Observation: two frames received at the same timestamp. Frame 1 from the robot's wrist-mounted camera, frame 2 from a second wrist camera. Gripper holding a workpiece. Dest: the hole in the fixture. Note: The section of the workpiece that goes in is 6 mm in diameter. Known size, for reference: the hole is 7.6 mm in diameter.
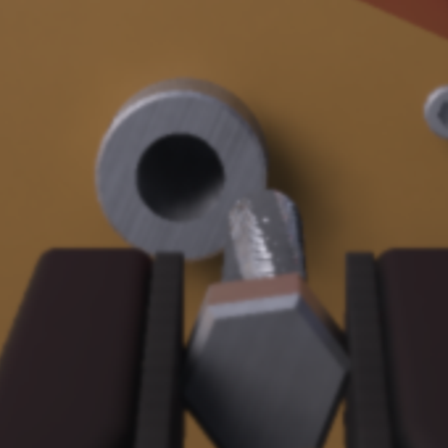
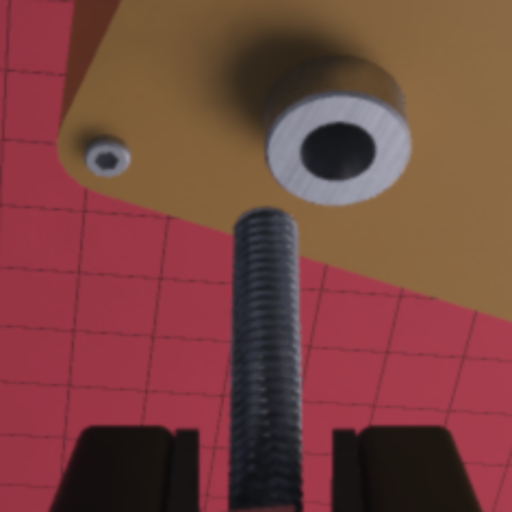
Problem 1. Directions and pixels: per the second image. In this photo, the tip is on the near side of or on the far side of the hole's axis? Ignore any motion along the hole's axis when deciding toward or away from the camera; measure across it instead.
near side
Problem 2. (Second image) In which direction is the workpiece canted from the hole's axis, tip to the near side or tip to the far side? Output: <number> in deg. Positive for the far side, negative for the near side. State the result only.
-1.2
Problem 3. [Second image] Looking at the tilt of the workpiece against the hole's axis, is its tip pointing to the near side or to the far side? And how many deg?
near side, 1.2°
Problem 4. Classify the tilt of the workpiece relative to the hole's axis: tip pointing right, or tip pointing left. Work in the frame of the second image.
right
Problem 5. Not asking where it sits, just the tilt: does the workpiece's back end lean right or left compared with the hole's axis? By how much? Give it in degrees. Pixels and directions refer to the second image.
left, 1.8°
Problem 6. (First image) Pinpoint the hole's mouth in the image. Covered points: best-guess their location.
(180, 177)
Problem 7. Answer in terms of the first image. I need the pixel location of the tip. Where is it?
(264, 225)
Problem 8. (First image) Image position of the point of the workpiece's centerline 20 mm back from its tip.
(264, 293)
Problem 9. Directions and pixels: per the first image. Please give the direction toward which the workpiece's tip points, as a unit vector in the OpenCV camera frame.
[0.00, 0.03, 1.00]
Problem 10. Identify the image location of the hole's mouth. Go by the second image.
(338, 151)
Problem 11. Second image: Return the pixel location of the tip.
(265, 228)
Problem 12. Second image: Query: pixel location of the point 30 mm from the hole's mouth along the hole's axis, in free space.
(362, 383)
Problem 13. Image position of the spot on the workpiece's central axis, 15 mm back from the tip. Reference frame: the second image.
(265, 352)
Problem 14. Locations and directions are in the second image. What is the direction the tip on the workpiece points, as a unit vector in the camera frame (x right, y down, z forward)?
[0.00, -0.57, 0.82]
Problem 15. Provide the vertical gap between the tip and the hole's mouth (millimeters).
12 mm
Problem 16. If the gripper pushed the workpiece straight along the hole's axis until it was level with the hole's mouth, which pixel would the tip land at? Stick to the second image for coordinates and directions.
(262, 145)
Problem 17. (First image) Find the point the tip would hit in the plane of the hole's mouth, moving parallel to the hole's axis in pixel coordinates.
(268, 190)
